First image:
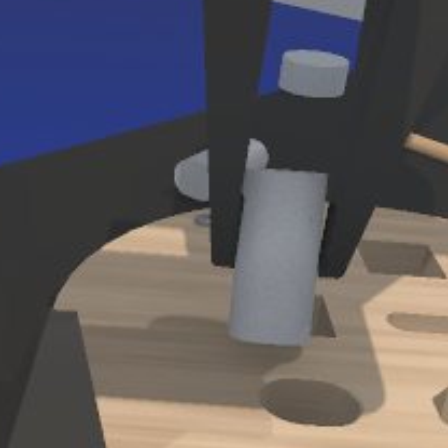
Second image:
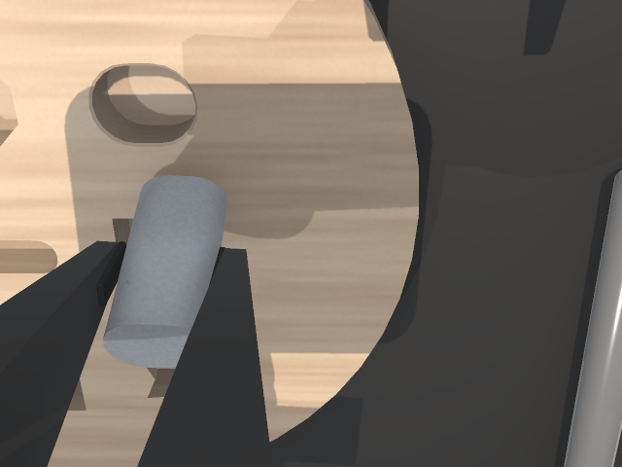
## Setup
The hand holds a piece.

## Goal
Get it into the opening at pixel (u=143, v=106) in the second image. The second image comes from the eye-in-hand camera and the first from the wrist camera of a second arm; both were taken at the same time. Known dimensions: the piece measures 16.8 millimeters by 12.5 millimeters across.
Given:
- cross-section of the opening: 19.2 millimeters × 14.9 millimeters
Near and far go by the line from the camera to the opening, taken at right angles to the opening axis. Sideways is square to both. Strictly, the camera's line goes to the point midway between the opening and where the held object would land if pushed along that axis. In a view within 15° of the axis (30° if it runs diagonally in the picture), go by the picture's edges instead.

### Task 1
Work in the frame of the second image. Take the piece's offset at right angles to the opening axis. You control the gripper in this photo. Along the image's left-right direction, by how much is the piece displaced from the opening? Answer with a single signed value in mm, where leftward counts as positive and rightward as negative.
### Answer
-15 mm

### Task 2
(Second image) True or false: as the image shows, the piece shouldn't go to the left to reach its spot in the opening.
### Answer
False

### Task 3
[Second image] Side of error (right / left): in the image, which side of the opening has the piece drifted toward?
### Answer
Right

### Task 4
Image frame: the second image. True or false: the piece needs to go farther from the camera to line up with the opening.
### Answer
False

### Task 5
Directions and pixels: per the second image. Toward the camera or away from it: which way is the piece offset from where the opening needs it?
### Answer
Away

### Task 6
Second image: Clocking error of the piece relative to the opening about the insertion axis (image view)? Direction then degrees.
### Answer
CW 3 deg

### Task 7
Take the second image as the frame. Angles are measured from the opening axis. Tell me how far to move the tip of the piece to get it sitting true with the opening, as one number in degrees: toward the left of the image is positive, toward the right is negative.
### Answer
-10°

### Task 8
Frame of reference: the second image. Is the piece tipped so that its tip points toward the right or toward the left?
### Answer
Its tip points toward the left.

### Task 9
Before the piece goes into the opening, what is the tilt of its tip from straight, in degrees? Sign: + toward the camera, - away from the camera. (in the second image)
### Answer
+16°
